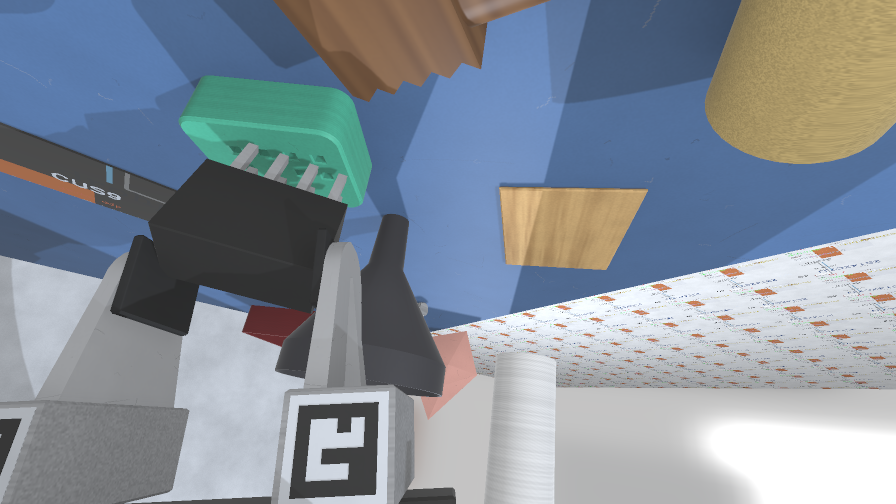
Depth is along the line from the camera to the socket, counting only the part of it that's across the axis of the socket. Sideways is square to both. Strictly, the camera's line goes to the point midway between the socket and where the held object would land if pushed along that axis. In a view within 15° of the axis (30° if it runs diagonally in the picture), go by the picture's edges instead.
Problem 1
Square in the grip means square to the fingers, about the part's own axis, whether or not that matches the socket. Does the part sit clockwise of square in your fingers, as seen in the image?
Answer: Yes

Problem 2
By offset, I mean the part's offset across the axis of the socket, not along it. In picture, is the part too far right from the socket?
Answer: Yes

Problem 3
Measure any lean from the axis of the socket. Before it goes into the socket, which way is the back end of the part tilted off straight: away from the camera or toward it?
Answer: The back end is tilted 19° toward the camera.

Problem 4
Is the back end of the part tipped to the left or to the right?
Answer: left

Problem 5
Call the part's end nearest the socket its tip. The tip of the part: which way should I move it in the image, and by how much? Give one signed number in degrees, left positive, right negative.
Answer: 7°

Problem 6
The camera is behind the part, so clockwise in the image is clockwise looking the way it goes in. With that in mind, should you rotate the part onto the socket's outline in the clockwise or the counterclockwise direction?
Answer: Rotate it in the counterclockwise direction.

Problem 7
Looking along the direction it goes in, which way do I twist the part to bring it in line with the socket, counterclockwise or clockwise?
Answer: Twist it 19° counterclockwise.

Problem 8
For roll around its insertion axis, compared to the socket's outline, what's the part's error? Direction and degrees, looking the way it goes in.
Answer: Clockwise 19°

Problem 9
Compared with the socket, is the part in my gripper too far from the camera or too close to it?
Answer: It's too close to the camera.

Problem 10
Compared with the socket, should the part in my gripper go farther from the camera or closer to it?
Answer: It should go farther from the camera.

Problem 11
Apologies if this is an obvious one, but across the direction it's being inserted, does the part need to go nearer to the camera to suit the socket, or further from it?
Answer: further
